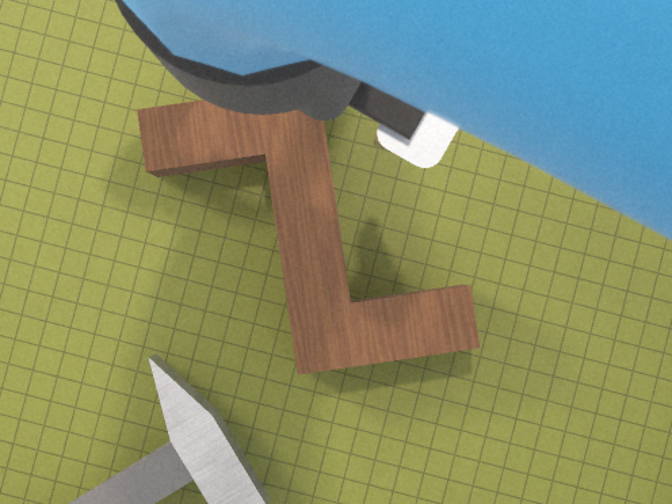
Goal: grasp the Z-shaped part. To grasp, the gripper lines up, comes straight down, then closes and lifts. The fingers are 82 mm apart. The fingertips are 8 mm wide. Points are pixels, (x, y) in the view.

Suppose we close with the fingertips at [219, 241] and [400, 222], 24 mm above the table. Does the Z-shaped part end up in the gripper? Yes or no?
Yes
